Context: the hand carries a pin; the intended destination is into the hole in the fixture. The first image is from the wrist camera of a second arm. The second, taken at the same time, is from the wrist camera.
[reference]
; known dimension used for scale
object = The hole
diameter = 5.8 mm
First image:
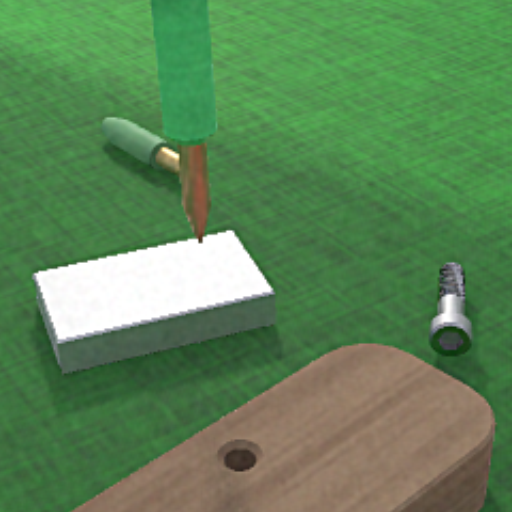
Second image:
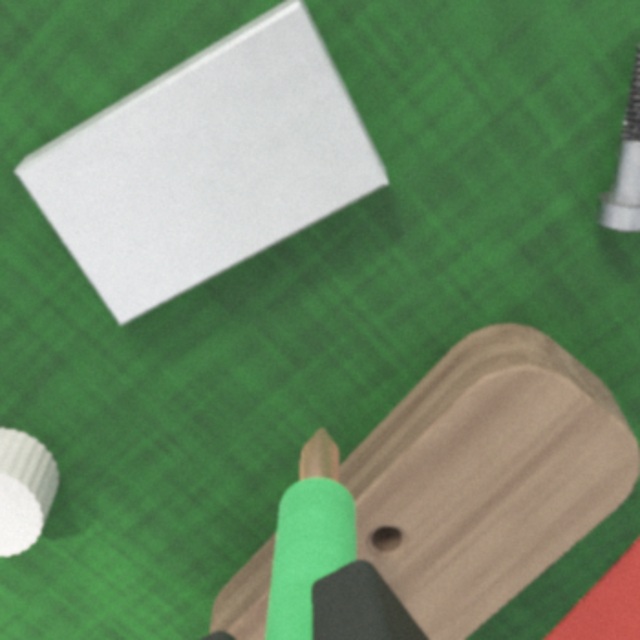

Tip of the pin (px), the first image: (200, 243)
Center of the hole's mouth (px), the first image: (239, 455)
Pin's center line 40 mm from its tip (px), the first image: (182, 37)
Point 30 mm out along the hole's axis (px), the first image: (233, 314)
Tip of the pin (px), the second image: (321, 430)
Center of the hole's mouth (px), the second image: (387, 542)
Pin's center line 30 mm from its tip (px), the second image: (316, 539)
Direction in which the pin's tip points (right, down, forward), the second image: [0.03, -0.51, 0.86]
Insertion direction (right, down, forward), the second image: [0.00, -0.56, 0.83]
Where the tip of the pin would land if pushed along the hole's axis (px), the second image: (320, 367)
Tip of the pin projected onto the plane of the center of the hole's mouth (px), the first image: (206, 331)

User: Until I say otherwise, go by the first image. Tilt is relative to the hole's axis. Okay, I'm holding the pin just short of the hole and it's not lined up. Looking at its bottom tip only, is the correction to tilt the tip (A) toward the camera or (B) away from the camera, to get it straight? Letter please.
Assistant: B

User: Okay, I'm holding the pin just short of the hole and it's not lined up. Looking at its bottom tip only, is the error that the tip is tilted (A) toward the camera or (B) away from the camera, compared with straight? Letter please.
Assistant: A

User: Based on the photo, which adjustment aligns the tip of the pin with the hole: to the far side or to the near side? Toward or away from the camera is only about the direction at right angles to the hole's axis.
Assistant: Near side

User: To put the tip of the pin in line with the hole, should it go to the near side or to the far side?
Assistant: Near side

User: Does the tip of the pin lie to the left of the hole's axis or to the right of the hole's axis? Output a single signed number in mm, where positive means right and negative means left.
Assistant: -5.0

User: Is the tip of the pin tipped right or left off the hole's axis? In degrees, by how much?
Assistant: Right, 1.2°

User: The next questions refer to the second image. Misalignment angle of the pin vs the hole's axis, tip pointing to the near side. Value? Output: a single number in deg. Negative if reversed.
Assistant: -3.1

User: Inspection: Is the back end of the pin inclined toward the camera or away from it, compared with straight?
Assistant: The back end is inclined 3.1° toward the camera.
